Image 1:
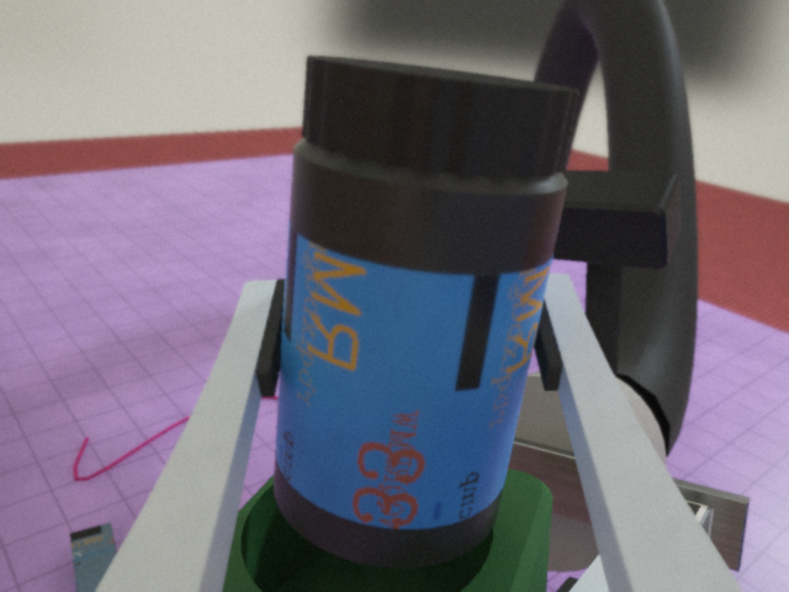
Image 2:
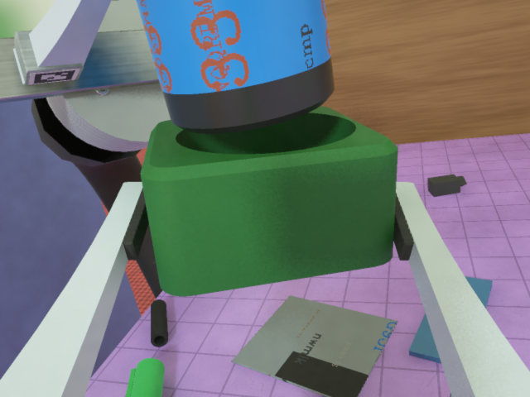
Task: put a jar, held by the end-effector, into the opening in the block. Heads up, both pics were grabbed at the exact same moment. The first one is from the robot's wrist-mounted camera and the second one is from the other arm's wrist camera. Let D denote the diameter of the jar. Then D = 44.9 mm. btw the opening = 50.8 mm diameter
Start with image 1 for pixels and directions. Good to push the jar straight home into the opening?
Not yet. Tilt the jar's tail end 8.2 degrees left, pivoting on its leading end. Shift the jar 3.9 mm left. Then slide it straight in.
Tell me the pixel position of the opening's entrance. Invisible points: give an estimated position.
(367, 522)
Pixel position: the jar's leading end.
(386, 491)
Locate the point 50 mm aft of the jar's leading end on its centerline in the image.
(417, 256)
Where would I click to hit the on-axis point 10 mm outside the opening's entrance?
(365, 481)
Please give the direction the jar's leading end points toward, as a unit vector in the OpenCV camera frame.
[-0.12, 0.93, 0.36]
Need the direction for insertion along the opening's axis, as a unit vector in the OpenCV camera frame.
[0.03, 0.94, 0.35]
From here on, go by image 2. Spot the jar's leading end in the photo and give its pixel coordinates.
(253, 107)
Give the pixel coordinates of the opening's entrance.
(265, 129)
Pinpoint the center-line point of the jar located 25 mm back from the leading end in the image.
(233, 10)
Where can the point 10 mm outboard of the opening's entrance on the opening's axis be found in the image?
(263, 93)
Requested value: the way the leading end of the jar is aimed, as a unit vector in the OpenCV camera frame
[0.18, 0.89, 0.43]
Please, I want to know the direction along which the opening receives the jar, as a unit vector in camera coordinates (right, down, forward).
[0.06, 0.93, 0.36]
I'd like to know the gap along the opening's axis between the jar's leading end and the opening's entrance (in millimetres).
6.8 mm
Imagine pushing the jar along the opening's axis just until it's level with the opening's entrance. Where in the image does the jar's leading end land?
(255, 132)
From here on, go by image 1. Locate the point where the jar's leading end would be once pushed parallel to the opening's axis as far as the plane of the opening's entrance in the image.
(387, 519)
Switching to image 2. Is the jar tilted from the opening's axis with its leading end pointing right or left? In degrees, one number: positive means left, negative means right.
-7.2
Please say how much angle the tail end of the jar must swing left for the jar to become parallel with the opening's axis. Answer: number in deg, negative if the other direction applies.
-7.2
